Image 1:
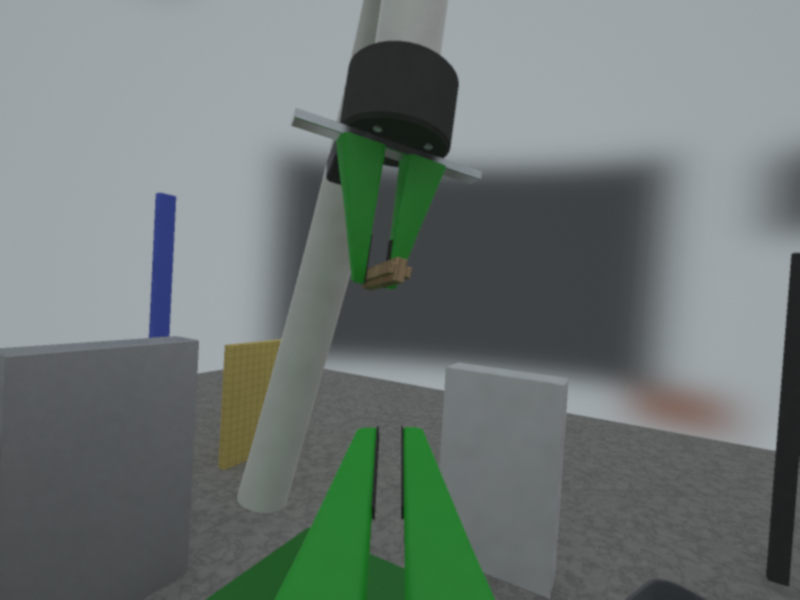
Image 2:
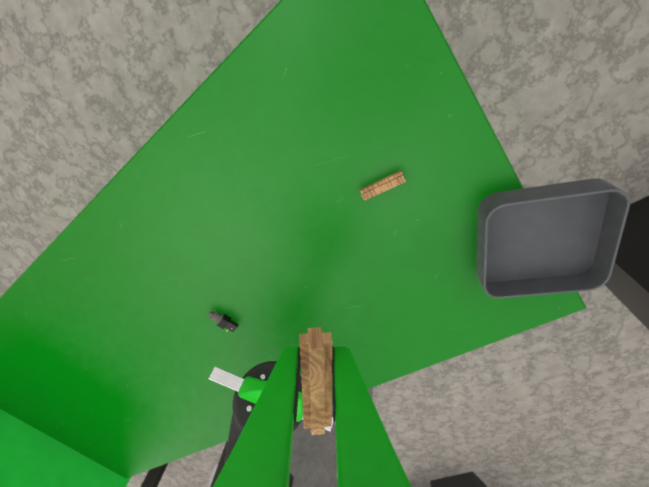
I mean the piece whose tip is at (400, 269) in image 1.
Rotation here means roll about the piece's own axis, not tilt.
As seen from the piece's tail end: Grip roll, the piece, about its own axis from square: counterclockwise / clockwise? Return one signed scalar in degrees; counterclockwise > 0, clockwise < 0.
5
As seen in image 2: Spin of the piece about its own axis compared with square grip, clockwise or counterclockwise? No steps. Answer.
counterclockwise
